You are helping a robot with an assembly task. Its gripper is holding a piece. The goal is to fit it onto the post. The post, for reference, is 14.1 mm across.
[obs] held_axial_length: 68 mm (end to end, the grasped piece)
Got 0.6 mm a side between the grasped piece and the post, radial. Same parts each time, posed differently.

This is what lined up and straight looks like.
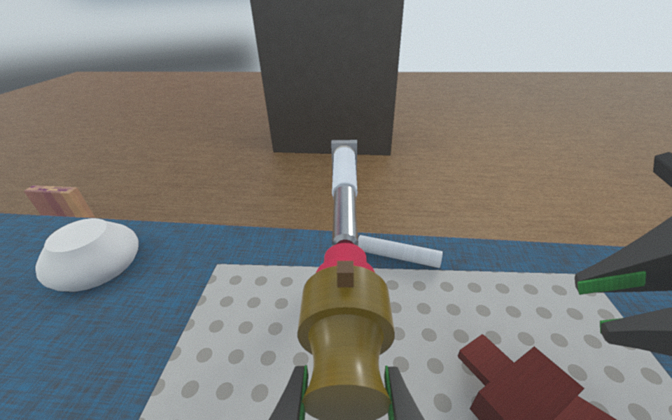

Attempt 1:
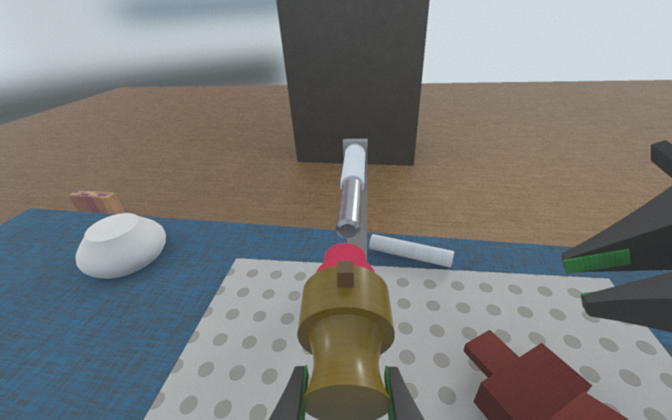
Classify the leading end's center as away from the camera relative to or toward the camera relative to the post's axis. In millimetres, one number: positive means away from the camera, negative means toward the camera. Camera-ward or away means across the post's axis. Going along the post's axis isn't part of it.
0.0

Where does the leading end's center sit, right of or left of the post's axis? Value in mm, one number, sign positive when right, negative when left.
0.0

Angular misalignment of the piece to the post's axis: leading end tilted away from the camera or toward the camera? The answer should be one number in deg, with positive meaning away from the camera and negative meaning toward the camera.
-2
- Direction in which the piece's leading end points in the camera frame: [0.02, -0.59, 0.81]

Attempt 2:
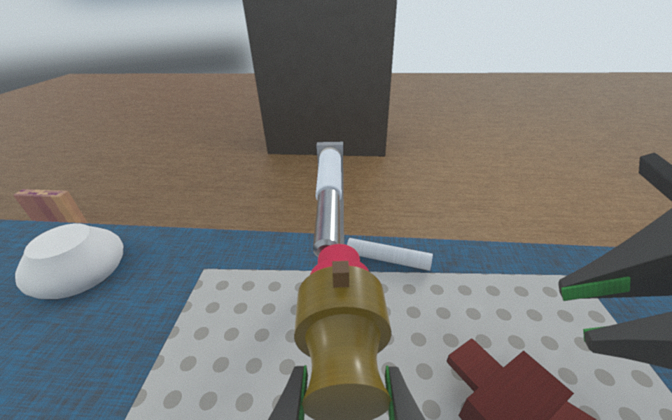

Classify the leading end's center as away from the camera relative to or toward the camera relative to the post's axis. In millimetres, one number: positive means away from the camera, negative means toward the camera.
+1.7

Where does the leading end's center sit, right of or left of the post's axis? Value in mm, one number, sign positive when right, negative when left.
+6.3

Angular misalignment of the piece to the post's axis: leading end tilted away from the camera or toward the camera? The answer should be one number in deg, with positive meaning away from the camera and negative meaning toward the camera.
+1
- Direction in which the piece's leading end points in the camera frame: [-0.03, -0.58, 0.82]

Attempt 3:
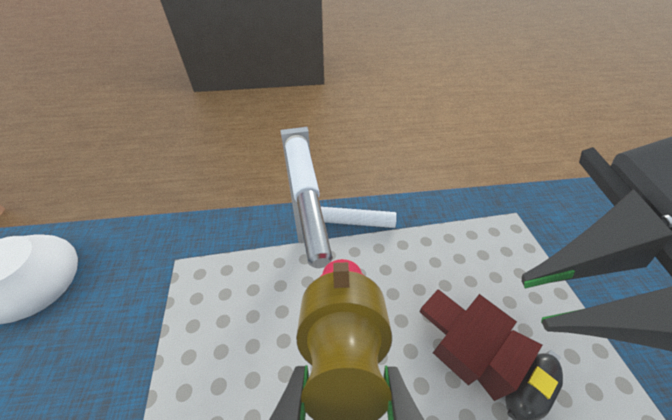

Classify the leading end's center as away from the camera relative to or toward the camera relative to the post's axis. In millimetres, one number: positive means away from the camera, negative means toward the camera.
-0.8

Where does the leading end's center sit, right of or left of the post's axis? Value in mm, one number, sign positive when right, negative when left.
+9.4

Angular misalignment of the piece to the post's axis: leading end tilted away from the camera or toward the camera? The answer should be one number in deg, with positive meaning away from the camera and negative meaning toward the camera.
+27
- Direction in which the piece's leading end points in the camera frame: [0.00, -0.40, 0.92]

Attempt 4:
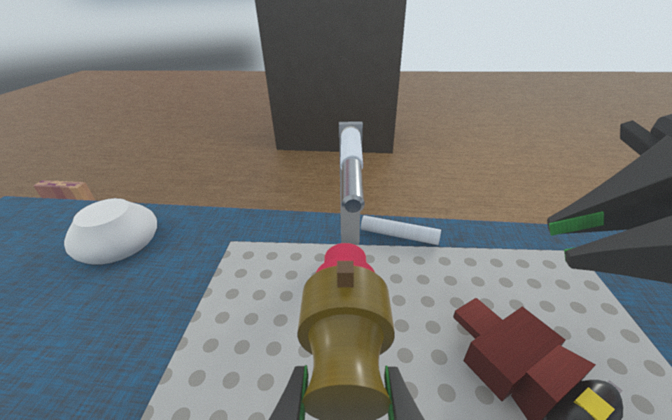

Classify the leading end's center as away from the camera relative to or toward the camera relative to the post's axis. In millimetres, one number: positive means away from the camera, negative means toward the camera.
+3.1

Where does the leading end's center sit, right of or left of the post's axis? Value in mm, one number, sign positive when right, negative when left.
-4.7

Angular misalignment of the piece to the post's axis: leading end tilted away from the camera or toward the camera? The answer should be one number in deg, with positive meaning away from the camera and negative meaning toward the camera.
0
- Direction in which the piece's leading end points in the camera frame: [0.02, -0.59, 0.81]

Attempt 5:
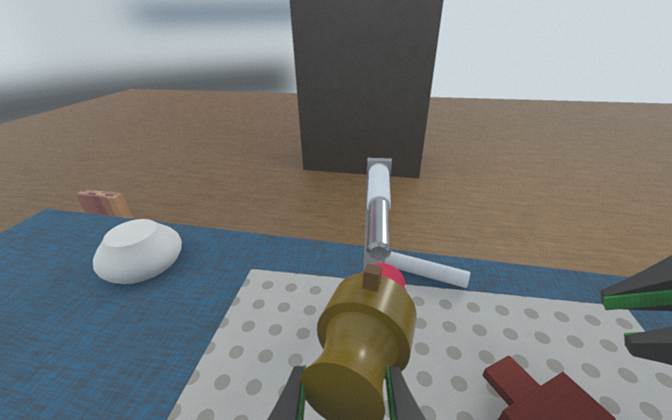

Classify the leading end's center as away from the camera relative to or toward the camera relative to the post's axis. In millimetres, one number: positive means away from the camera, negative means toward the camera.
+0.8

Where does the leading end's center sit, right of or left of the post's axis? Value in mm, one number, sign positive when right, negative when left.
+2.9

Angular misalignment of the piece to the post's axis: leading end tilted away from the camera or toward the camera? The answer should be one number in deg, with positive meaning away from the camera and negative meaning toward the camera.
+10
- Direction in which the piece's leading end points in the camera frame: [0.34, -0.37, 0.86]

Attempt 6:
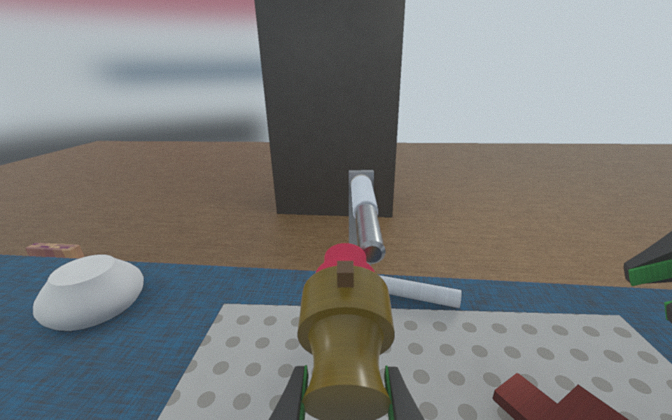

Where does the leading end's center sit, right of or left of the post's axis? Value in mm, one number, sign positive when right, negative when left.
-13.7

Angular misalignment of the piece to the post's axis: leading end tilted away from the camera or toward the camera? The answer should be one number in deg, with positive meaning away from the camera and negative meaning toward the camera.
-12
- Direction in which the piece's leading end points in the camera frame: [0.02, -0.59, 0.81]

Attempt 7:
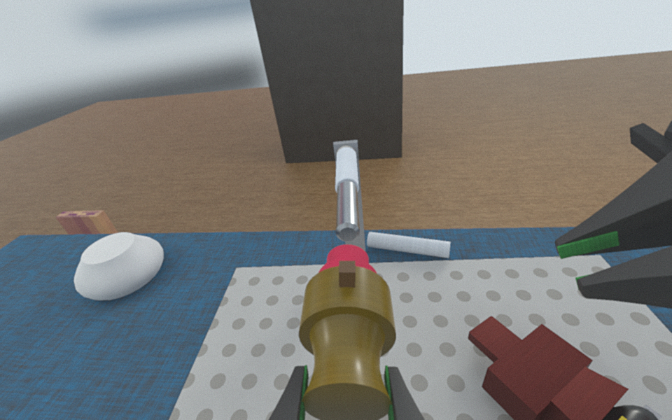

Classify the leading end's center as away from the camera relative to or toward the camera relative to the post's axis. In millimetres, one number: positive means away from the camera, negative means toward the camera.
-3.2

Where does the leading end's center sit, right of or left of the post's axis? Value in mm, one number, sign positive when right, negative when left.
-0.2

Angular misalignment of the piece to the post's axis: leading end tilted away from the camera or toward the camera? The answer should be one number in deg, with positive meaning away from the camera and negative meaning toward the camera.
0
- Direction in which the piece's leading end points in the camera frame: [0.04, -0.57, 0.82]
